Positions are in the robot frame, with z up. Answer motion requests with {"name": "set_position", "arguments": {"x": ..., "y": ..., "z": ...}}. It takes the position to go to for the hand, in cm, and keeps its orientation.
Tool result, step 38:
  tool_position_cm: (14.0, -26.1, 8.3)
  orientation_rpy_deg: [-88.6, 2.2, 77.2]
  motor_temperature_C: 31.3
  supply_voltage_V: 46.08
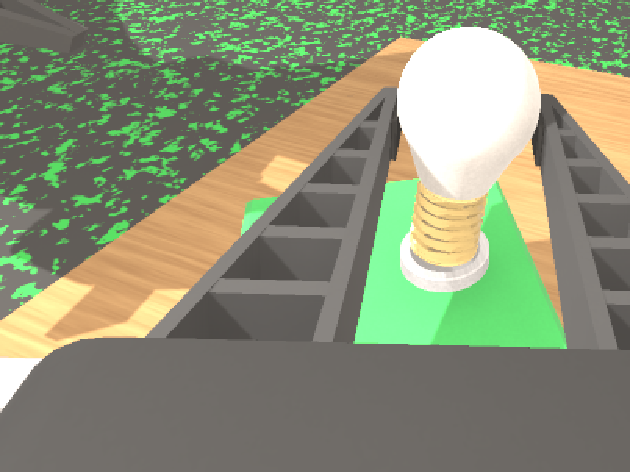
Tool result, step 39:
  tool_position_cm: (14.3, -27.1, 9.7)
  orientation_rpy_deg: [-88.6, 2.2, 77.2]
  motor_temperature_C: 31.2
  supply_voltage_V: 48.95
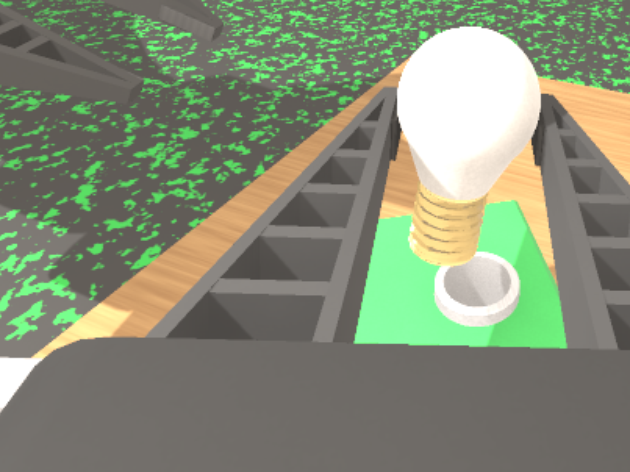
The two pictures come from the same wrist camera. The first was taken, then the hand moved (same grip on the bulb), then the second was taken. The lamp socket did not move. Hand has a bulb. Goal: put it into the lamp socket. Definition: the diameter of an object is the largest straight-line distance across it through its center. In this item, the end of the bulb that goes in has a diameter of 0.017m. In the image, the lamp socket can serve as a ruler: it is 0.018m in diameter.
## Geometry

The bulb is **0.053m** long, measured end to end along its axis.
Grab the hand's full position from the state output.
(14.3, -27.1, 9.7)
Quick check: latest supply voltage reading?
48.95 V
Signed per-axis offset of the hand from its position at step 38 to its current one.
(0.3, -1.0, 1.4)
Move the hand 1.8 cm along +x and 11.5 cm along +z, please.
{"name": "set_position", "arguments": {"x": 16.1, "y": -27.1, "z": 21.2}}
